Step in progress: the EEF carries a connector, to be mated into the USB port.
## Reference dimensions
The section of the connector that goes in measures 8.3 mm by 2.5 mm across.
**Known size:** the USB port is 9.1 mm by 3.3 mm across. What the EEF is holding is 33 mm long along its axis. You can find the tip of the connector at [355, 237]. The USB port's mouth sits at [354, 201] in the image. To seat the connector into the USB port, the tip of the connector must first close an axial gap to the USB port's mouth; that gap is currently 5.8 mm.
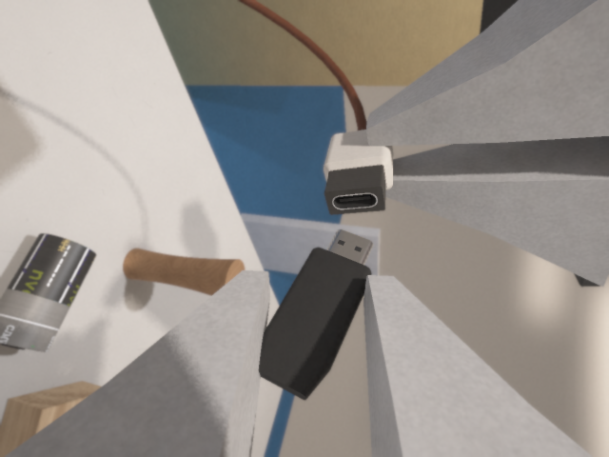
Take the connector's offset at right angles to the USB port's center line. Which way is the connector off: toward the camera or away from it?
Away from the camera, 5.0 mm.
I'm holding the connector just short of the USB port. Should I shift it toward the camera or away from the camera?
I should shift it toward the camera.
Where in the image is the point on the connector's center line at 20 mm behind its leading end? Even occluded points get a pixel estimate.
[313, 318]
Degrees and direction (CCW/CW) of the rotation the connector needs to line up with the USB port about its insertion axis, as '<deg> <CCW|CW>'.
17 CCW
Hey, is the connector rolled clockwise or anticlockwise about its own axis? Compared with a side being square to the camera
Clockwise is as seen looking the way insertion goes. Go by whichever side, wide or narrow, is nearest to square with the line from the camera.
anticlockwise
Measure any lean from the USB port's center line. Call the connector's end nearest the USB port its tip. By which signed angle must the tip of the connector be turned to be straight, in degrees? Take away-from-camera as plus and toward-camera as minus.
+10°
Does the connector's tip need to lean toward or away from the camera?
It needs to lean away from the camera.
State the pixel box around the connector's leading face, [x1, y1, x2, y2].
[337, 228, 373, 246]
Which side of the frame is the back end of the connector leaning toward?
Left
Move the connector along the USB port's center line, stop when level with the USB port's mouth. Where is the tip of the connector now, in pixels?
[357, 219]
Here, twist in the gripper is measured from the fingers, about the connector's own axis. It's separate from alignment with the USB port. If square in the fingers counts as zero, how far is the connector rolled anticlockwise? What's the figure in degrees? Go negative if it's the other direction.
1
